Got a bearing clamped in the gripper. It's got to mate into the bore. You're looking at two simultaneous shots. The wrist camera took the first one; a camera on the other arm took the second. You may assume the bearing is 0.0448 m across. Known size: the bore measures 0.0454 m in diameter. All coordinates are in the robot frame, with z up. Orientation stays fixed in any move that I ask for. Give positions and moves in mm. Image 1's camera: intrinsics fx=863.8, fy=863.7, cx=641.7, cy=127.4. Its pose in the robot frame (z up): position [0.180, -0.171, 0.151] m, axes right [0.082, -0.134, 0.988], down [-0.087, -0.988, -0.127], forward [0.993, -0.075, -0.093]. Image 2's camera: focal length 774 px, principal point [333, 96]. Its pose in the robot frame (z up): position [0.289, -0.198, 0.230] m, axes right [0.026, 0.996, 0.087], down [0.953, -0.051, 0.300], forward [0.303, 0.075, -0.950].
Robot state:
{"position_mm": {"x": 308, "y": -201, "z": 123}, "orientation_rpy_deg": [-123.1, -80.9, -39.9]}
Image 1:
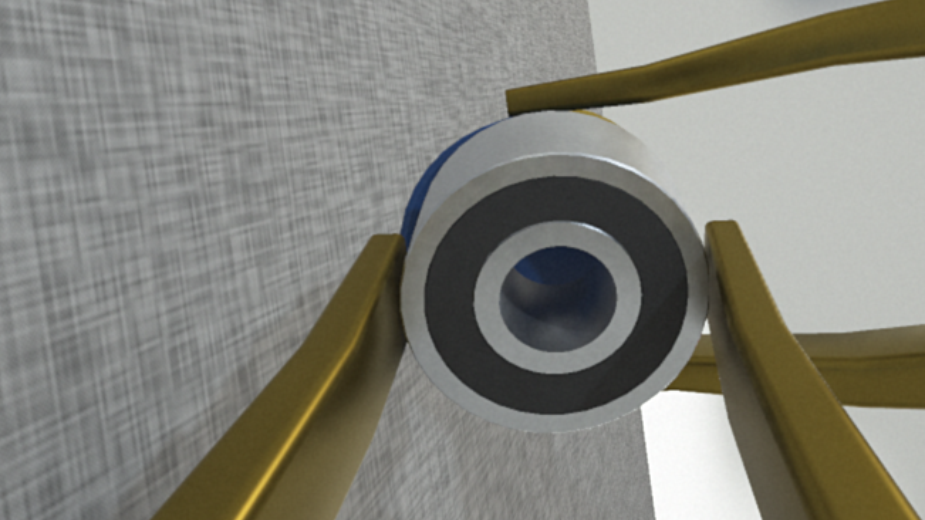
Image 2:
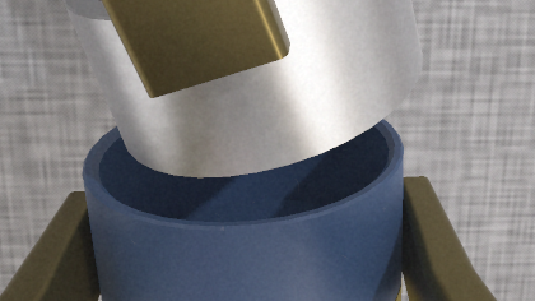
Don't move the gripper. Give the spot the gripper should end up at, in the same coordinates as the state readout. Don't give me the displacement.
{"x": 308, "y": -201, "z": 123}
